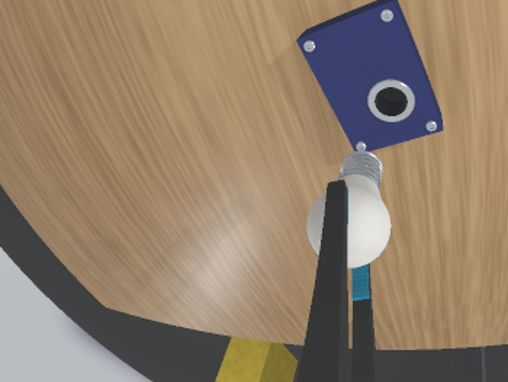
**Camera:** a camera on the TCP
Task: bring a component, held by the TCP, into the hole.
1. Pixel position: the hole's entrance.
(391, 102)
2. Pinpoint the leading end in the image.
(362, 166)
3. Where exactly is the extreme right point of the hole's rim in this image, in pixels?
(407, 104)
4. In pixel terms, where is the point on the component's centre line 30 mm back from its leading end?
(351, 216)
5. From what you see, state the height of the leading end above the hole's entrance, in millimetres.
54 mm
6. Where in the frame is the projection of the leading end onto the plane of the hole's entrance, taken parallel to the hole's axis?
(375, 104)
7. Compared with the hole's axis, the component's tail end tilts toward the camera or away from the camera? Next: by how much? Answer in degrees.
Toward, 3 deg
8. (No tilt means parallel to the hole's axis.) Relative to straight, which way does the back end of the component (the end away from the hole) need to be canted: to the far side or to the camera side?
Far side
